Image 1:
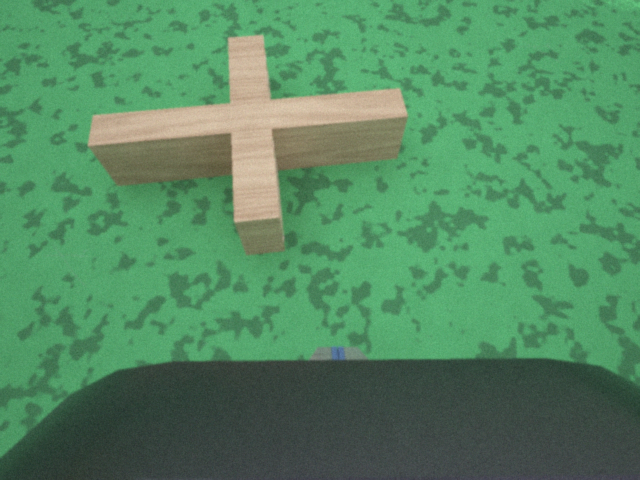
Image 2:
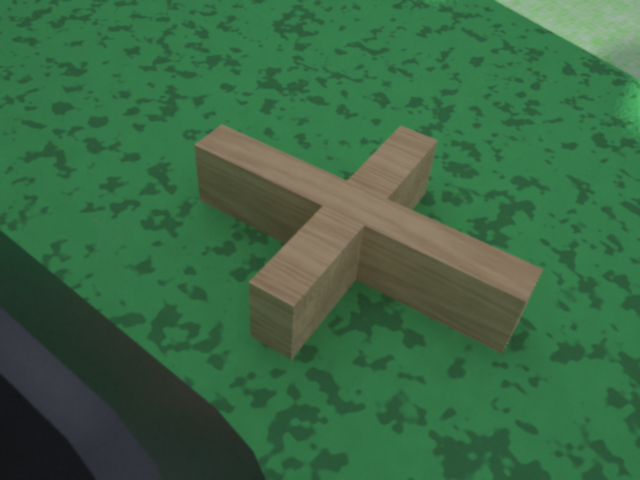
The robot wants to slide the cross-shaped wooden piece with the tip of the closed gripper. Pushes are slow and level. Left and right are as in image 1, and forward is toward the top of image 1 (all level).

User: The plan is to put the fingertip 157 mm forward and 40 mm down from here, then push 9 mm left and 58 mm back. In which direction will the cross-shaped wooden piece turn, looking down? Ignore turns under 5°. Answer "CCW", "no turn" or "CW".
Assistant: CW
